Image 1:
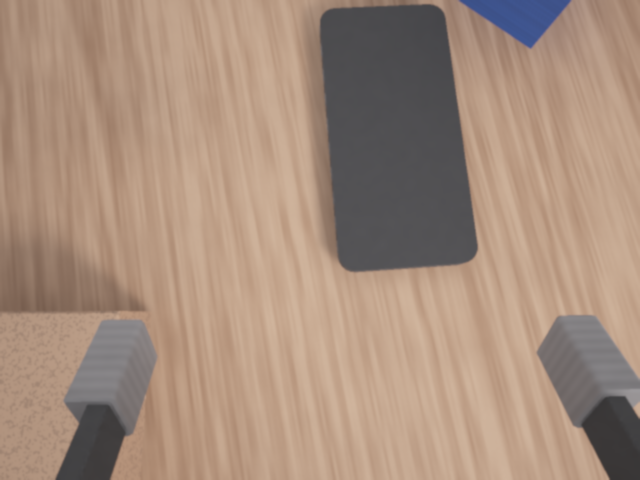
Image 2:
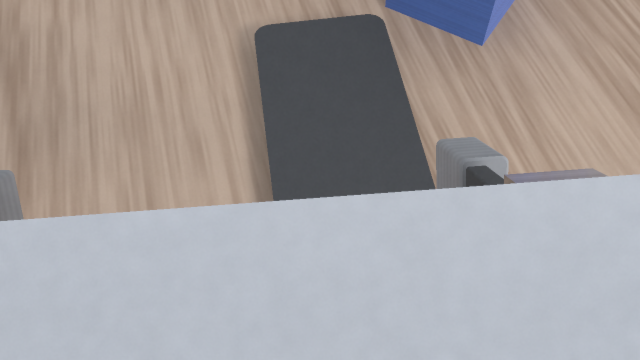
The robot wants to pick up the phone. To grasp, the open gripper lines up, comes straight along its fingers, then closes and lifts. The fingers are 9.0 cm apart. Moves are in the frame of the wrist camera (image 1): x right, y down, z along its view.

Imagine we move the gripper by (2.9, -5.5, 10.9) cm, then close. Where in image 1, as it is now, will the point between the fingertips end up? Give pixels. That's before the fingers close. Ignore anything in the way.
(393, 173)

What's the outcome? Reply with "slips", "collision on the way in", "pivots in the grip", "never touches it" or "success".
success

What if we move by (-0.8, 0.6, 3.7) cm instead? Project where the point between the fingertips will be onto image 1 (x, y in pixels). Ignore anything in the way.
(316, 327)

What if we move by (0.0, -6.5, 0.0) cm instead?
(351, 52)

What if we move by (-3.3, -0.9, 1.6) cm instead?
(223, 288)

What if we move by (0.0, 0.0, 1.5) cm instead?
(346, 323)

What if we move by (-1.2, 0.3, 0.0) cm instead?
(299, 349)

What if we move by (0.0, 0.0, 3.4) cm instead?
(342, 311)

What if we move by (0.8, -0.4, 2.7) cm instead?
(371, 300)

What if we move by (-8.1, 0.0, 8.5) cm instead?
(150, 290)
